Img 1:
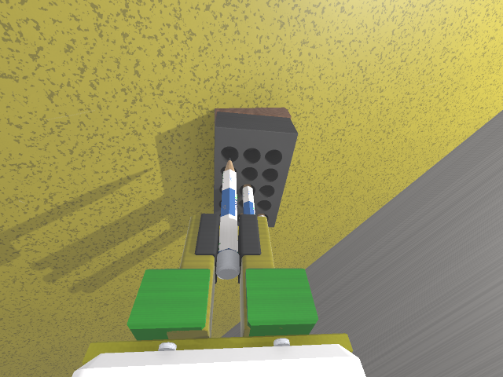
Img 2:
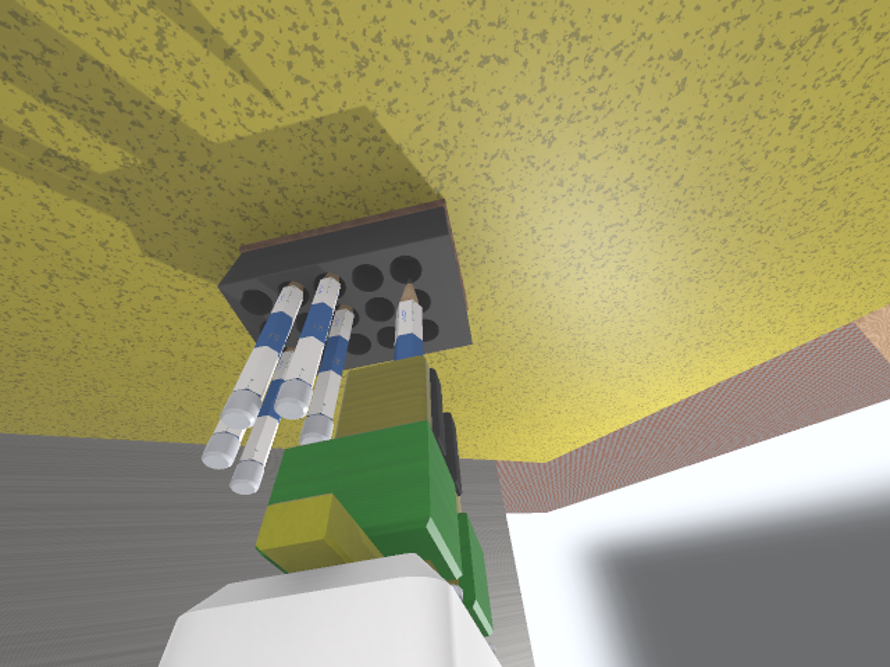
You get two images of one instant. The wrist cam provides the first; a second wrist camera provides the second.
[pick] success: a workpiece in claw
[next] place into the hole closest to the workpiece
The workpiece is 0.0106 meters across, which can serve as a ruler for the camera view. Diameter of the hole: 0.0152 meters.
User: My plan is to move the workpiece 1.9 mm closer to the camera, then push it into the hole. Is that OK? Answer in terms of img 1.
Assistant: Not yet. That move goes the wrong way. Shift the workpiece 1.9 mm farther from the camera. Then guide it straight in.
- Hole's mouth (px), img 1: (229, 154)
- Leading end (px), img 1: (229, 158)
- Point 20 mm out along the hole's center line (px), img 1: (229, 167)
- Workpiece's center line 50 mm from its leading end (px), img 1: (229, 199)
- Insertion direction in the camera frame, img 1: [-0.06, -0.62, 0.78]
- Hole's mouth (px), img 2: (405, 270)
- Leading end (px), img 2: (409, 279)
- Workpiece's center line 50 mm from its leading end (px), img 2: (408, 353)
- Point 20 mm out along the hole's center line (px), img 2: (404, 293)
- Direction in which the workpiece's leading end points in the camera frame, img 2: [-0.06, -0.63, 0.78]
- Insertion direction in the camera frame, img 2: [-0.06, -0.62, 0.78]
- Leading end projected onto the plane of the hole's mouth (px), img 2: (409, 269)
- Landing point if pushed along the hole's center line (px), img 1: (229, 152)
